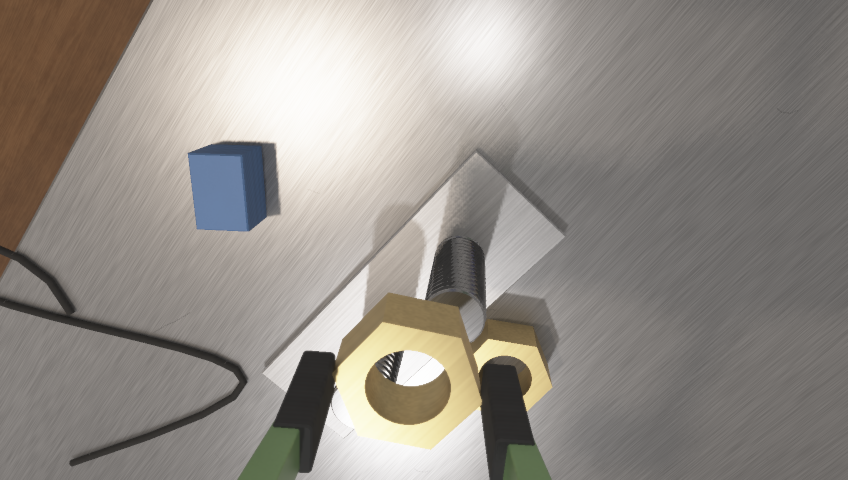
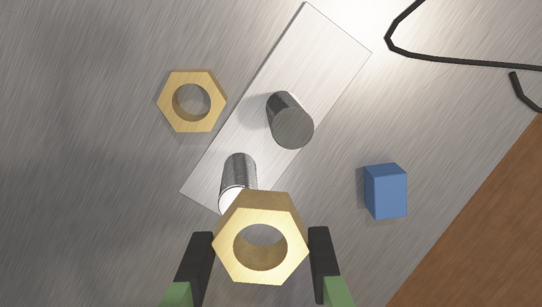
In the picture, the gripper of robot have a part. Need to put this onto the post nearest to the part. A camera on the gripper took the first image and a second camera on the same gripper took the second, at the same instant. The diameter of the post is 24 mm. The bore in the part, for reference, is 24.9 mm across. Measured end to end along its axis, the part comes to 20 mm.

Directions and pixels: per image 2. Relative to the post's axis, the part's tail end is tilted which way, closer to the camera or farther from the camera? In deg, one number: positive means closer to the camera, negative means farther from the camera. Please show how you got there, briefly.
If it were straight, the part would be seen about 29° from end-on
It's seen about 30° from end-on
Its tail end leans 30 - 29 = 1° farther from the camera, so its leading end points closer to the camera
Answer: -1

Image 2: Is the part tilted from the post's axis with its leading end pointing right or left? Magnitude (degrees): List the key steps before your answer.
Leading end at (262,224)
20 mm back along its center line: (260,247)
If it were straight, that would be at (263,247)
The difference has a component of 3.5 px left
At about 2.22 px/mm, that's 3.5 / 2.22 = 1.6 mm
Its tail end leans asin(1.6 / 20) = 5° that way, so its leading end points right
Answer: Right, 5°

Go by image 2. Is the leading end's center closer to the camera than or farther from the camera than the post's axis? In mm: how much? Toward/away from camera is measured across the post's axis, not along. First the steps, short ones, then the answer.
Image 2: leading end at (262,224), post at (238,205)
Image 1: leading end at (410,352), post at (453,319)
Let g be the gap along the axis, d the offset away from image 2's camera, and s the offset to the right in image 2
s ≈ 12.5 mm
In image 2 it looks 9.4 mm out along the axis: 0.44 g + 0.9 d - 0.06 s = 9.4
In image 1 it looks 12.1 mm out along the axis: 0.45 g - 0.89 d - 0.05 s = 12.1
Solving: g = 25.7 mm, d = -1.3 mm
Answer: Closer, 1.3 mm

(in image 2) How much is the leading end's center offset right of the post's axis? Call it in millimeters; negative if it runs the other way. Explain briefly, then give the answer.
Leading end at (262,224), post at (238,205)
Gap along the axis ≈ 25.6 mm
Pushed straight on, it lands at (260,202)
Its miss has a component of 22.1 px right
Scale that way ≈ 1.77 px/mm
Offset = 22.1 / 1.77 = 12.5 mm
Answer: +12.5

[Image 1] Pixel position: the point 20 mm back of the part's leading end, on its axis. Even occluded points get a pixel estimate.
(407,387)

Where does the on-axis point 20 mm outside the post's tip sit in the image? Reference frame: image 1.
(450,346)

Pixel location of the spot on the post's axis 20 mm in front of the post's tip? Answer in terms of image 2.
(237,222)

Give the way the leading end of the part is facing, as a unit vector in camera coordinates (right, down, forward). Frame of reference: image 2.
[0.02, -0.32, 0.95]

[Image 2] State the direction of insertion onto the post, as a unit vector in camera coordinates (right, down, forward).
[-0.06, -0.31, 0.95]

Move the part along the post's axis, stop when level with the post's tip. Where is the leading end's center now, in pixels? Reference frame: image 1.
(418,316)
